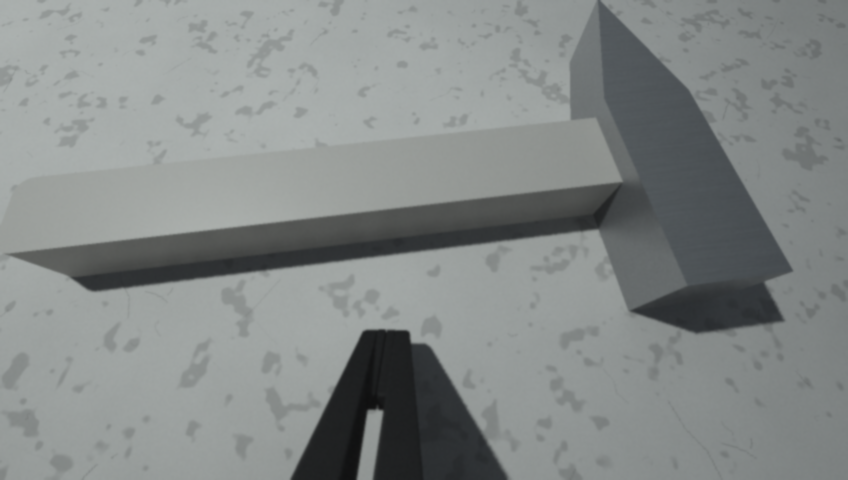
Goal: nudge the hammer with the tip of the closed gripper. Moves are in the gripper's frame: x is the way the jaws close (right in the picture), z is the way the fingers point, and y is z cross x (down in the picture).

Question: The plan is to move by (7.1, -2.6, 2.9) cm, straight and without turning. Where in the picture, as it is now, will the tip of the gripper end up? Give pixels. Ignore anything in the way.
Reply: (620, 210)

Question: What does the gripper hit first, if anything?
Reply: The hammer

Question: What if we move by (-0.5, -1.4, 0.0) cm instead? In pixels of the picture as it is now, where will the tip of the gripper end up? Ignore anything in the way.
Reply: (365, 291)
